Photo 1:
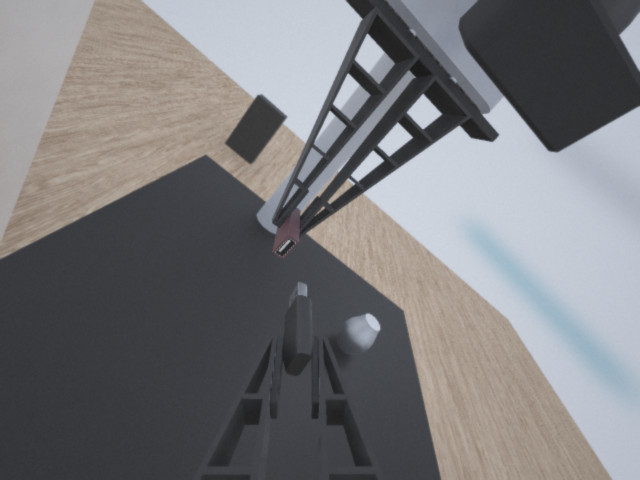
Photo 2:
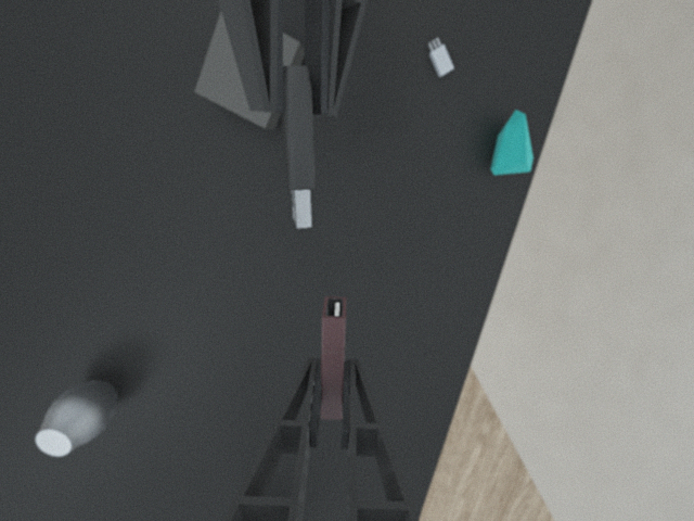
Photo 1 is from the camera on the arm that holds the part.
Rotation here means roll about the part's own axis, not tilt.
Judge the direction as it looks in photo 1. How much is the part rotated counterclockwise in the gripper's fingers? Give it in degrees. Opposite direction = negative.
-24
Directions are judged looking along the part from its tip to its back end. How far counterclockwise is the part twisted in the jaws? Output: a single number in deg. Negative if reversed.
24
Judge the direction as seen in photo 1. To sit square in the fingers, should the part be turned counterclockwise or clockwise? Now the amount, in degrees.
24° counterclockwise
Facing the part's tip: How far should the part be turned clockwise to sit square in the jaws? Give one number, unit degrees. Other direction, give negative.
24
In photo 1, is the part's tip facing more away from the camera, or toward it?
Away
